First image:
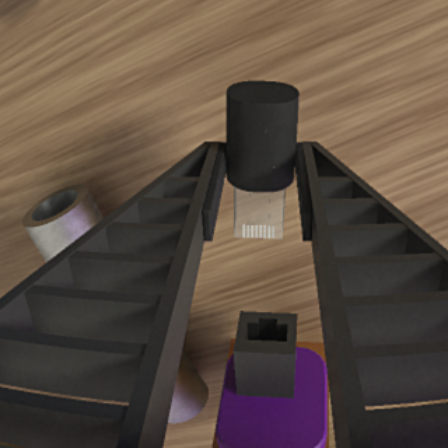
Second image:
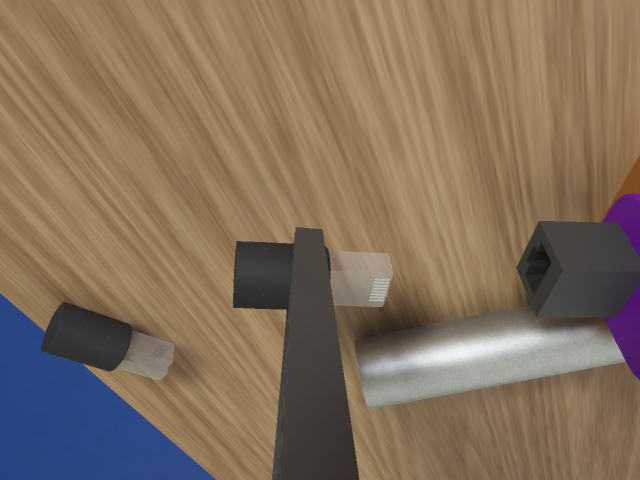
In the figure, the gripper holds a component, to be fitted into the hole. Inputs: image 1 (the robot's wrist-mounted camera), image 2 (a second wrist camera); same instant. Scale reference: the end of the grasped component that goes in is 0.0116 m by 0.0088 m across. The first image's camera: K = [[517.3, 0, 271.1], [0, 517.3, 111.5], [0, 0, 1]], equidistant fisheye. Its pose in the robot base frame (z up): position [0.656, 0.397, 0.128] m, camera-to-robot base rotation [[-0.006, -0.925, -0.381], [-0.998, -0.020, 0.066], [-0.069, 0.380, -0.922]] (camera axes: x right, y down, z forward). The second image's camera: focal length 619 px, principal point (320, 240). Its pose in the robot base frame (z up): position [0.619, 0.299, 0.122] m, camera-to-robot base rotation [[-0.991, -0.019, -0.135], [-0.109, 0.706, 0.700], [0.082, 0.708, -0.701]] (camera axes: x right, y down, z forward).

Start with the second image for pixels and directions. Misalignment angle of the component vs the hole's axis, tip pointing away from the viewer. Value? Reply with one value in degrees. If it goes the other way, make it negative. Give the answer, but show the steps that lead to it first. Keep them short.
If it were straight, the component would be seen about 76° from end-on
It's seen about 74° from end-on
Its tail end leans 76 - 74 = 2° toward the viewer, so its tip points away from the viewer
Final answer: 2
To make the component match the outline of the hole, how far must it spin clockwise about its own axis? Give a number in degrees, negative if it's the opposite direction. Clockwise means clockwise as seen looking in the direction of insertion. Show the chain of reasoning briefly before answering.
Across its tip, its midline runs from (381, 297) to (391, 262)
Matched to the hole, that would run from (380, 295) to (391, 264)
So it's rolled about 4° anticlockwise
Final answer: 4
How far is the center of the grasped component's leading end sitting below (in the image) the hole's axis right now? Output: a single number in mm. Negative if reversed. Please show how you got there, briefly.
Tip at (386, 280), hole at (537, 269)
Gap along the axis ≈ 39.2 mm
Pushed straight in, it lands at (540, 282)
Its miss has a component of 12.9 px toward the bottom of the picture
Scale that way ≈ 4.01 px/mm
Offset = 12.9 / 4.01 = 3.2 mm
Final answer: 3.2
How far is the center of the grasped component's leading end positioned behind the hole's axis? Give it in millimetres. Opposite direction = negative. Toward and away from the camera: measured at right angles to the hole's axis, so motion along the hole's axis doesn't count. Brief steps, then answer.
The second image: tip at (386, 280), hole at (537, 269)
The first image: tip at (258, 230), hole at (266, 332)
Let g be the gap along the axis, d the offset away from the second image's camera, and s the offset downward in the second image
s ≈ 3.2 mm
In the second image it looks 34.3 mm out along the axis: 0.89 g + 0.46 d - 0.01 s = 34.3
In the first image it looks -1.5 mm across the axis (right is positive): -0.68 d - 0.73 s = -1.5
Solving: g = 39.2 mm, d = -1.2 mm
Final answer: -1.2
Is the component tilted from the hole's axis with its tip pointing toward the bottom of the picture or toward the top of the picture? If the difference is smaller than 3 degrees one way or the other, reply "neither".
neither
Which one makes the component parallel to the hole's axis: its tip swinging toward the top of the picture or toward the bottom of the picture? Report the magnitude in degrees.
Up, 2 degrees
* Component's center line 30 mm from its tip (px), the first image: (262, 117)
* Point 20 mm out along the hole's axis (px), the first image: (265, 281)
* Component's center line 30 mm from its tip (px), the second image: (261, 275)
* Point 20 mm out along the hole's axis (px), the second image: (461, 268)
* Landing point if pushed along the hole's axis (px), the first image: (261, 339)
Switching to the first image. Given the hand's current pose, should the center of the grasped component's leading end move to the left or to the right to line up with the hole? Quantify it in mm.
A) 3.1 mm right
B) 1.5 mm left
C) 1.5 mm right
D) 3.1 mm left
C
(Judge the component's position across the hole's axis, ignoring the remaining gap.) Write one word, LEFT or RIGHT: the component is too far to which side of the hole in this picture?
LEFT
